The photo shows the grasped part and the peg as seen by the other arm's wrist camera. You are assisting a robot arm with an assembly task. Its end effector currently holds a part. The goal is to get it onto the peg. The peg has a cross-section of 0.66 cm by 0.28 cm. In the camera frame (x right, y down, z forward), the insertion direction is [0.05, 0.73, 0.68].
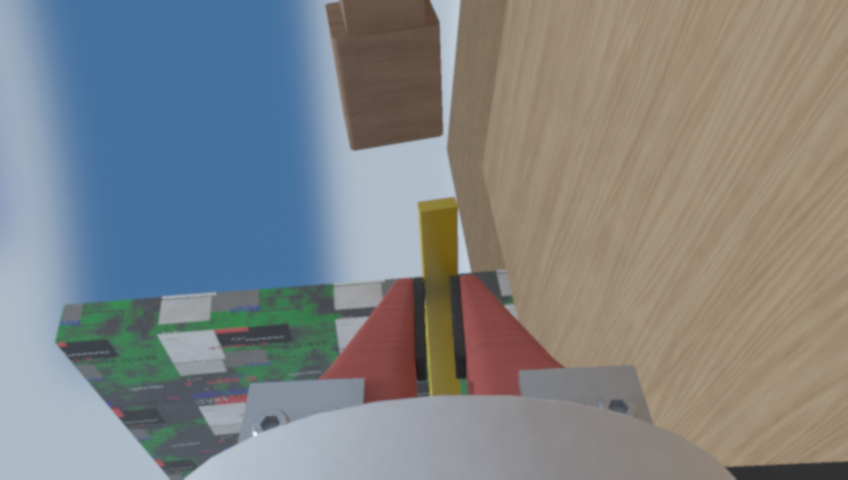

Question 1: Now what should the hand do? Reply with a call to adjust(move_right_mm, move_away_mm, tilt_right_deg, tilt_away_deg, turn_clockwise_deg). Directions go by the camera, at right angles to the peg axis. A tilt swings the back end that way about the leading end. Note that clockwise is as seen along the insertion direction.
adjust(6.3, 3.1, 0, 3, 2)

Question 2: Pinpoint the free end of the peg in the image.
(437, 204)

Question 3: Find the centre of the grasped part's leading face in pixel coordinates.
(392, 125)

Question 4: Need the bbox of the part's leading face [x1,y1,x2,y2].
[342, 99, 444, 153]

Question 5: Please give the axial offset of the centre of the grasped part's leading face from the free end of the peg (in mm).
18.4

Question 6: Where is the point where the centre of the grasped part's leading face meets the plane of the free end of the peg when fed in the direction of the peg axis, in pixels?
(400, 218)

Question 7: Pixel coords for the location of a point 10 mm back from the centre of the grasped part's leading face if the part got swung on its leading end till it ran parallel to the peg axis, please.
(386, 63)

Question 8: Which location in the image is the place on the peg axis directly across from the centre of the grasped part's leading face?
(433, 111)
